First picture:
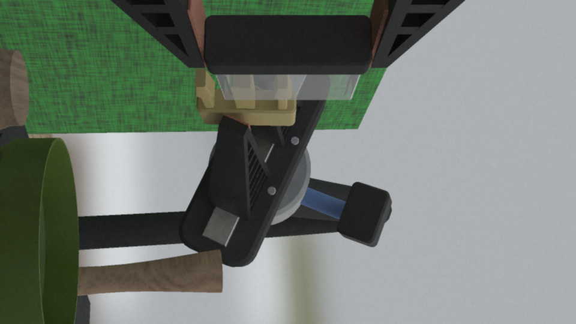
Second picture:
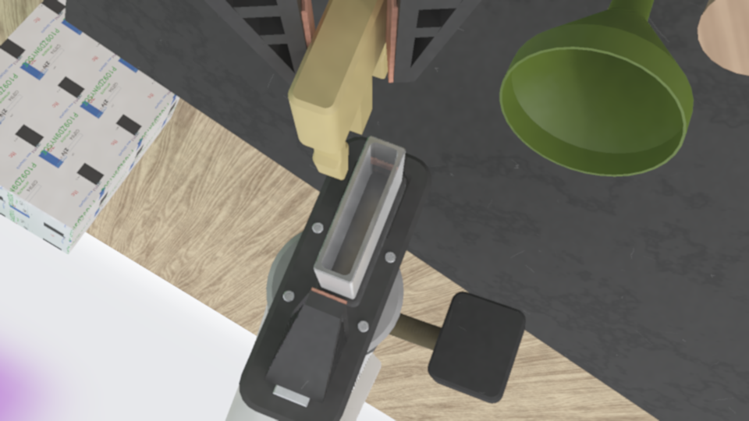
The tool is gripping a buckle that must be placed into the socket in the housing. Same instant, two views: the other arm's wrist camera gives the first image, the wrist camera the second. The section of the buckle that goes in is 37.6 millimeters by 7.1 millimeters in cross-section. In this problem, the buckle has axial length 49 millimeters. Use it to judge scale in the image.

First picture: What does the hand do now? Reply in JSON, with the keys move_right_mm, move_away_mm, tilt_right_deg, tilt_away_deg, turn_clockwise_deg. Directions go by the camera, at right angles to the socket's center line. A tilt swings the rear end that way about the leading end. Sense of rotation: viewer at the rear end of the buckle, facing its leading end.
{"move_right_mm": 15.8, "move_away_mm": -10.4, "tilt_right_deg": 1, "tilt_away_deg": 0, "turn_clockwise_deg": 1}
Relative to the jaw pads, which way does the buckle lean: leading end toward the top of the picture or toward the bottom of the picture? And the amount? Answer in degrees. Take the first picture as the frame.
0°
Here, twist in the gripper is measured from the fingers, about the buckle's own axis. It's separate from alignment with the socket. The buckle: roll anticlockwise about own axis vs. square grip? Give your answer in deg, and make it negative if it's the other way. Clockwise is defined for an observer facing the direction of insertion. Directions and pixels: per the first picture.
-24
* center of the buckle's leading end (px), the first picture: (241, 78)
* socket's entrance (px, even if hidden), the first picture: (288, 83)
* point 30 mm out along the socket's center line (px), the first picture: (288, 109)
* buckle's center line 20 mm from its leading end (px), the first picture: (245, 95)
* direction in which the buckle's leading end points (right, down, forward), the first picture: [0.01, -0.19, -0.98]
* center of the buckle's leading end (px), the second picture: (354, 118)
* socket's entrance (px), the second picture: (360, 207)
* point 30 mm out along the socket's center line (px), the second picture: (358, 172)
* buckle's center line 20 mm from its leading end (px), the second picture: (352, 83)
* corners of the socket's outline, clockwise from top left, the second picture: (371, 140), (399, 150), (348, 277), (319, 266)
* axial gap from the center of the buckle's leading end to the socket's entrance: 18.1 mm
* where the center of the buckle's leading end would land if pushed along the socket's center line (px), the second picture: (355, 143)
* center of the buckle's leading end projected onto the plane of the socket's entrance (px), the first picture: (237, 60)
